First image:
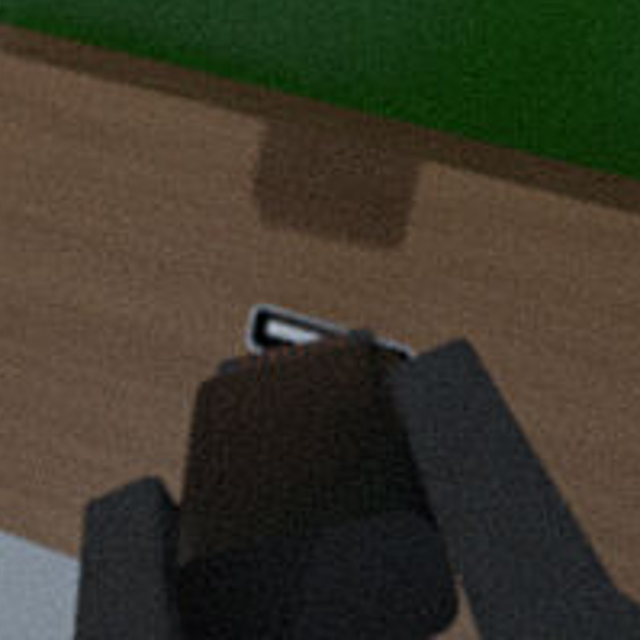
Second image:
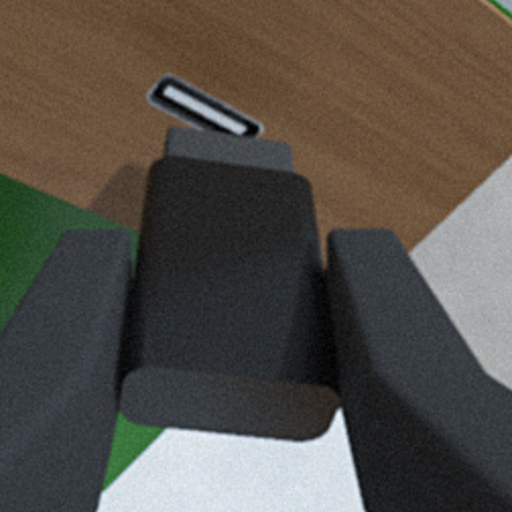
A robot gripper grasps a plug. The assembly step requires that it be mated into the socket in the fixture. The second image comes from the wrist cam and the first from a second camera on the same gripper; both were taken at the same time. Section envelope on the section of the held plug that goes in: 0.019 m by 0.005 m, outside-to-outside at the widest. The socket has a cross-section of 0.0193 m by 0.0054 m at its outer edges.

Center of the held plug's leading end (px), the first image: (298, 364)
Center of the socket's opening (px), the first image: (329, 348)
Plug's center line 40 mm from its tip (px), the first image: (312, 570)
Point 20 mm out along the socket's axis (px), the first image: (311, 440)
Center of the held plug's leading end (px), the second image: (227, 146)
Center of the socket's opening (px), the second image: (206, 113)
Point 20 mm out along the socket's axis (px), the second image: (228, 196)
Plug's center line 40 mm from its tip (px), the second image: (229, 377)
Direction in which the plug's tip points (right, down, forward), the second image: [0.00, -0.54, 0.84]
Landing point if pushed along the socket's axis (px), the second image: (220, 123)
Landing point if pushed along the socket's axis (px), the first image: (304, 338)
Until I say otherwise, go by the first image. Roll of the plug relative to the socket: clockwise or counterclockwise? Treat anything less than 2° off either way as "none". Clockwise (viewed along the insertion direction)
Counterclockwise
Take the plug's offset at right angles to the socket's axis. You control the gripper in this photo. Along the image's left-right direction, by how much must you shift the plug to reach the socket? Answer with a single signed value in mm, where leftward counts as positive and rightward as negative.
-3.1 mm
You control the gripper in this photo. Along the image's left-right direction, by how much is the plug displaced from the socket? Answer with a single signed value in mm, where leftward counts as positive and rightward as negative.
+3.1 mm
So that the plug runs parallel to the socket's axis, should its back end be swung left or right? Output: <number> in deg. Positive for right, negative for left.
-7
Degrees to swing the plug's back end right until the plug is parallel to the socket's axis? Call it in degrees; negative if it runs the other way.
-7
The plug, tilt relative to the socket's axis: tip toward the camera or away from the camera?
Away
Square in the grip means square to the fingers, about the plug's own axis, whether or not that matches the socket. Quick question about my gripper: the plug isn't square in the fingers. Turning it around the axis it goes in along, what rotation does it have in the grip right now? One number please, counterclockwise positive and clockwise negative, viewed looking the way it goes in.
-11°
